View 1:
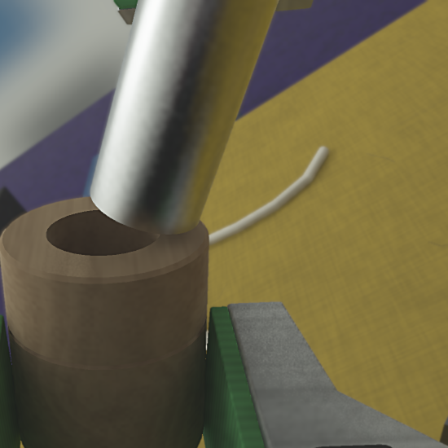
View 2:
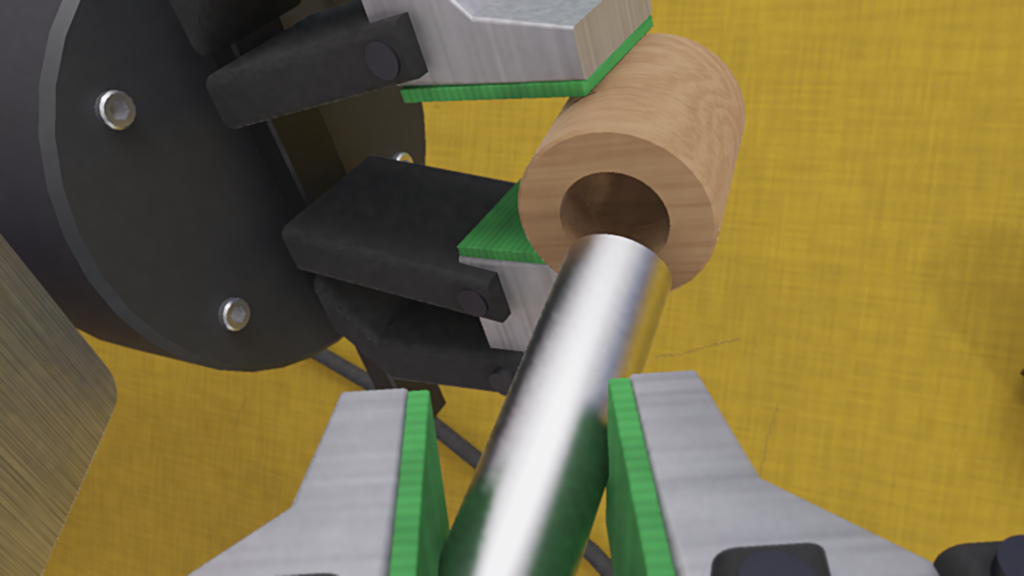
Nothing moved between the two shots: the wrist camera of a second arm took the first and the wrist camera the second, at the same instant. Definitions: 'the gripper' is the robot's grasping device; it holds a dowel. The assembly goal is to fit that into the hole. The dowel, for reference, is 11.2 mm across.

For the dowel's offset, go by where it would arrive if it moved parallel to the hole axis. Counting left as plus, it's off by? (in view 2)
-2 mm
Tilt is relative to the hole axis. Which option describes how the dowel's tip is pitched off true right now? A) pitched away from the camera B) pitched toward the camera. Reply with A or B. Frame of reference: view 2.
B
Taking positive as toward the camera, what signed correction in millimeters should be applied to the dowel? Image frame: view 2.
+4 mm
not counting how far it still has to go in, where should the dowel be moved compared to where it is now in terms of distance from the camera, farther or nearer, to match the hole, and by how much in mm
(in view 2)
nearer, 4 mm
